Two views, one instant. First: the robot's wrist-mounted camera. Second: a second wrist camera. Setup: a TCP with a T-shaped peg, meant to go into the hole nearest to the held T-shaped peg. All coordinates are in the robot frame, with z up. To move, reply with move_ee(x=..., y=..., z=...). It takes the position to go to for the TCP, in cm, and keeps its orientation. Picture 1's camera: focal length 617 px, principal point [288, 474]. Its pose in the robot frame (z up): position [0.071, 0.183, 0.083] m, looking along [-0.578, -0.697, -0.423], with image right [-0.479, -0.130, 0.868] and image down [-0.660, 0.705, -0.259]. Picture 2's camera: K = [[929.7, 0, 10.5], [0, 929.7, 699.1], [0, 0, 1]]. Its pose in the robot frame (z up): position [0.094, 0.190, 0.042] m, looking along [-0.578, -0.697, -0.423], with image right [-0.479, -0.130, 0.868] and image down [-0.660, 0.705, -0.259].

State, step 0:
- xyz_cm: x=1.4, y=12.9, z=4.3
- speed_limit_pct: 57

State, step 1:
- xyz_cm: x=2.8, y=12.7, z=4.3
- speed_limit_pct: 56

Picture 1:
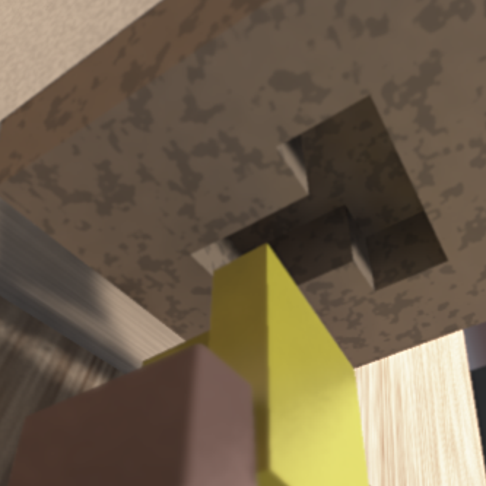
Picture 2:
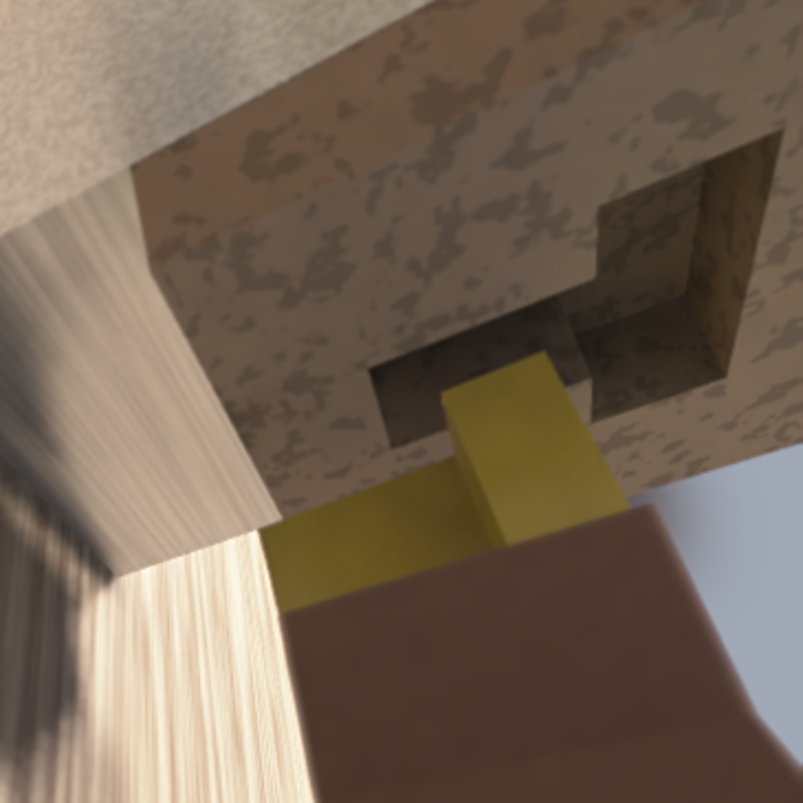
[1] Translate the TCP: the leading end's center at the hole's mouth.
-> move_ee(x=3.6, y=12.0, z=5.9)
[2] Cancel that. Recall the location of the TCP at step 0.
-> x=1.4, y=12.9, z=4.3
